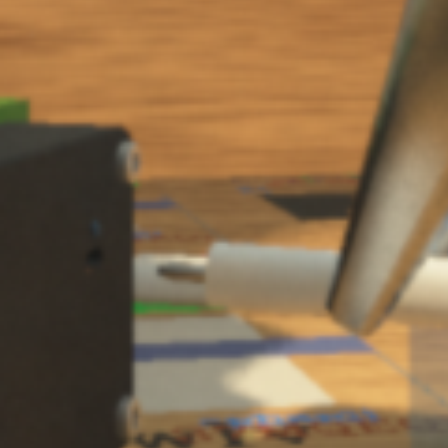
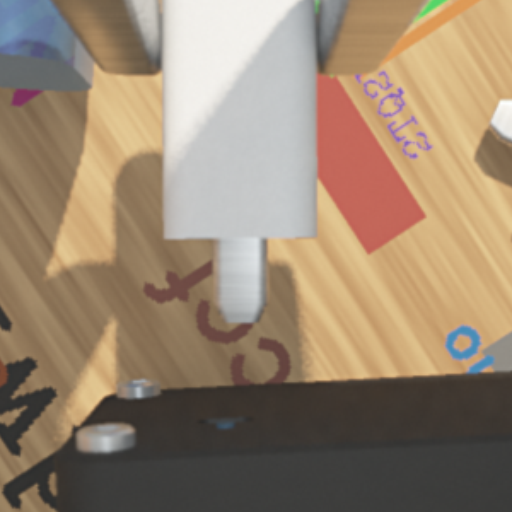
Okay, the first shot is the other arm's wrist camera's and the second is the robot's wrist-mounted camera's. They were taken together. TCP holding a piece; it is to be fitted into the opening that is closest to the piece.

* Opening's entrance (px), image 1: [94, 259]
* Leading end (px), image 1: [162, 270]
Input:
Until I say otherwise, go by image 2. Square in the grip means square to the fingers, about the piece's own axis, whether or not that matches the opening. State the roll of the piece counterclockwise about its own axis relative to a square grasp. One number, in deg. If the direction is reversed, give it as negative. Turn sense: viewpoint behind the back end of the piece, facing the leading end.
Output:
-9.8
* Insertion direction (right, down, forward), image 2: [0.05, 1.00, 0.06]
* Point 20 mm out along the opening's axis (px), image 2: [216, 246]
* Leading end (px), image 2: [240, 322]
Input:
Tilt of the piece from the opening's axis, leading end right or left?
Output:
Left
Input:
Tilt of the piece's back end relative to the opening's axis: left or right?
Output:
Right
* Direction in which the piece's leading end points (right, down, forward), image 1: [-0.92, 0.01, 0.39]
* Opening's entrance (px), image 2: [226, 420]
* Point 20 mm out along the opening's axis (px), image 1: [227, 268]
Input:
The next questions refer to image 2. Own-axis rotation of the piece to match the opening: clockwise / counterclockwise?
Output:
Counterclockwise
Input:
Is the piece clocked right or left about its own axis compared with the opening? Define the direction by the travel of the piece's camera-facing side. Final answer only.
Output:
Left
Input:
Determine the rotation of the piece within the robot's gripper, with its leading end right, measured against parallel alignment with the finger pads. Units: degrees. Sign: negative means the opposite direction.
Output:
0.4
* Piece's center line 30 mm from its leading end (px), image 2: [239, 58]
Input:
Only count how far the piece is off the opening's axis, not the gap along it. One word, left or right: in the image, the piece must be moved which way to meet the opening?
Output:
left
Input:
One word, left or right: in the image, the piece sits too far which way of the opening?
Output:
right
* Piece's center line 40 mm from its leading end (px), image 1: [443, 292]
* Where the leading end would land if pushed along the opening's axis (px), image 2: [246, 418]
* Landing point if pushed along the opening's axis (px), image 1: [88, 264]
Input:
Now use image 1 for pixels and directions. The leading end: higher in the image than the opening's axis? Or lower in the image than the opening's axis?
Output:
Lower
